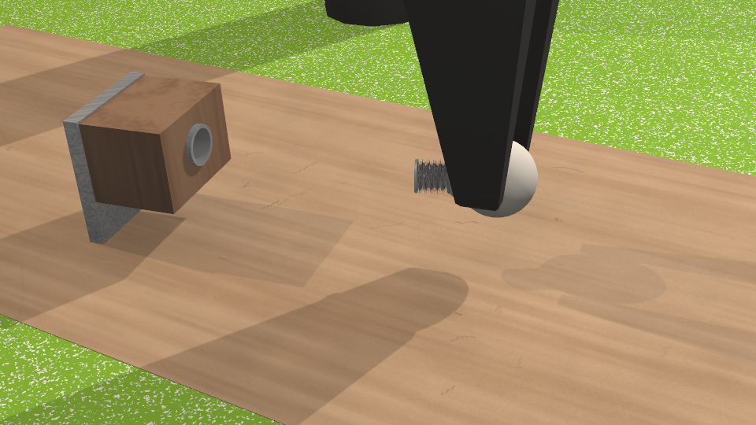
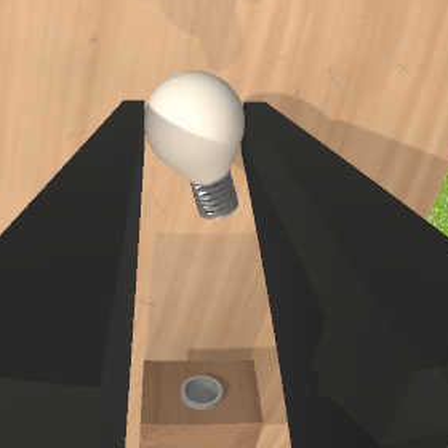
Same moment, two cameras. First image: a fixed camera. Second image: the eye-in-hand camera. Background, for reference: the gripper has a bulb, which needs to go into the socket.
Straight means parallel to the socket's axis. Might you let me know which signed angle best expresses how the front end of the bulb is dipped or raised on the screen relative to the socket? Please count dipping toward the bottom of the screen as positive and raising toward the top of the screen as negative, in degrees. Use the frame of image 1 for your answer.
+6.3°
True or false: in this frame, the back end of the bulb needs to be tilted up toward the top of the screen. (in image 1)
False
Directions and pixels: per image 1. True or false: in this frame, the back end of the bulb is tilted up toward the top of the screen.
True
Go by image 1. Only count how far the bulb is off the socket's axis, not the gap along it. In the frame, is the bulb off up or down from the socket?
down
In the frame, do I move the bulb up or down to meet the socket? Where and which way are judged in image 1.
up
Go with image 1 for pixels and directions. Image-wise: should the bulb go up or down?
Up
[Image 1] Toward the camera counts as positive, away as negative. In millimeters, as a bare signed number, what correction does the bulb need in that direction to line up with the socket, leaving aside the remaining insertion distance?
1.2
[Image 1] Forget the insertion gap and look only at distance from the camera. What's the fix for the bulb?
Move it toward the camera.
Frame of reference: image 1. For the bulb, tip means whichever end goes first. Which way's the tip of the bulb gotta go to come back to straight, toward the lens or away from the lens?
Away
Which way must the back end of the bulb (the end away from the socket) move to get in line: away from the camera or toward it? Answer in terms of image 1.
Toward it
